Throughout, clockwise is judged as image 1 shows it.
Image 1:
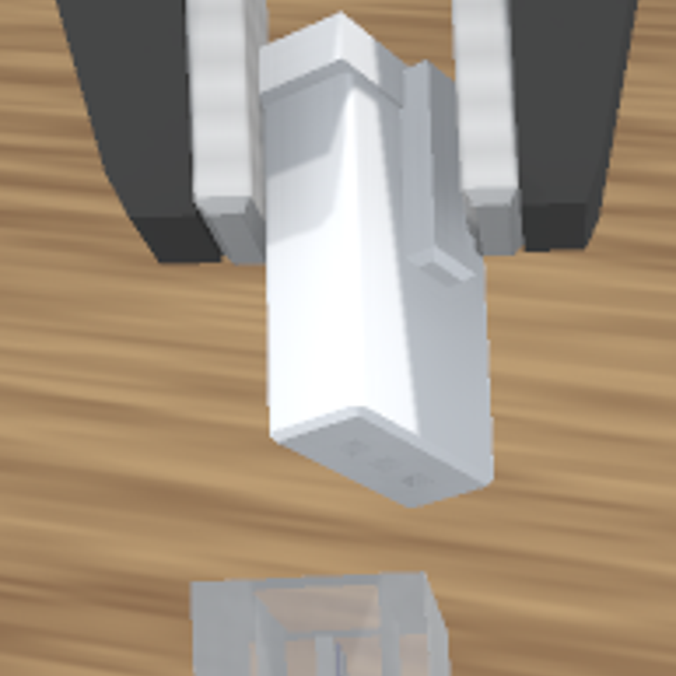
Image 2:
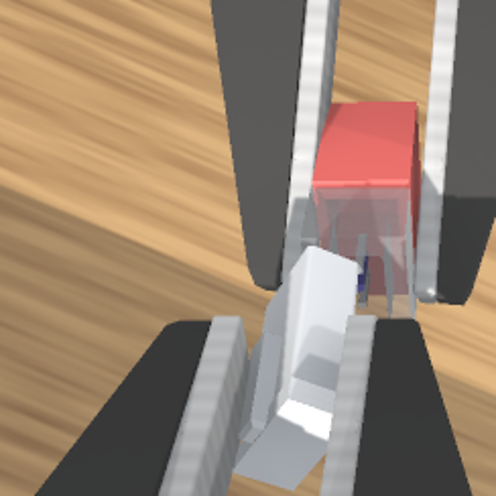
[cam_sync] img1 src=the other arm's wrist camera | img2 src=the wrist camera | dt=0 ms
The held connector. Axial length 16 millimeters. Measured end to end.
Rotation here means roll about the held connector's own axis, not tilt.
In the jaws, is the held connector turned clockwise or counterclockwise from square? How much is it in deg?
32° counterclockwise
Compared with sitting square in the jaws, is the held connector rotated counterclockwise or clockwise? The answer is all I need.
counterclockwise
